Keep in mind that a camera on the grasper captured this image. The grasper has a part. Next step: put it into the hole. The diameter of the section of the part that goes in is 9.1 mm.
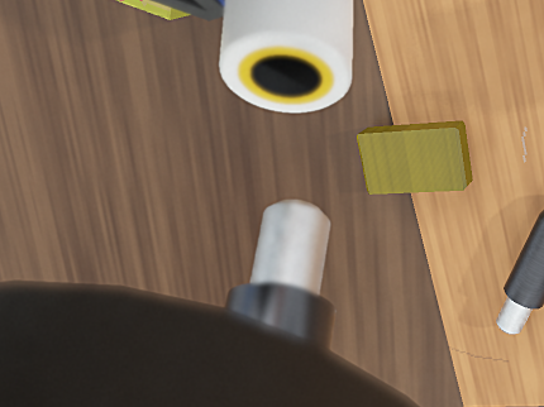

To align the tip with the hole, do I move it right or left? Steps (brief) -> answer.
Tip at (298, 210), hole at (286, 76)
Gap along the axis ≈ 14.2 mm
Pushed straight in, it lands at (302, 123)
Its miss has a component of 18.7 px right
Scale that way ≈ 7.38 px/mm
Offset = 18.7 / 7.38 = 2.5 mm
Answer: left
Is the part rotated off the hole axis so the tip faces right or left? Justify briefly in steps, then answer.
Tip at (298, 210)
10 mm back along its center line: (287, 276)
If it were straight, that would be at (295, 277)
The difference has a component of 8.8 px left
At about 7.62 px/mm, that's 8.8 / 7.62 = 1.2 mm
Its tail end leans asin(1.2 / 10) = 7° that way, so its tip points right
Answer: right
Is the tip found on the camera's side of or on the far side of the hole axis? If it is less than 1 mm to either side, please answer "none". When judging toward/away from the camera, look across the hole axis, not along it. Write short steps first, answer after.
Tip at (298, 210), hole at (286, 76)
Gap along the axis ≈ 14.2 mm
Pushed straight in, it lands at (302, 123)
Its miss has a component of 44.9 px away from the camera
Scale that way ≈ 4.2 px/mm
Offset = 44.9 / 4.2 = 10.7 mm
Answer: far side
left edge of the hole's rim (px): (249, 73)
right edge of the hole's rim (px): (322, 80)
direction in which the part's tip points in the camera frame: [0.08, -0.92, 0.38]
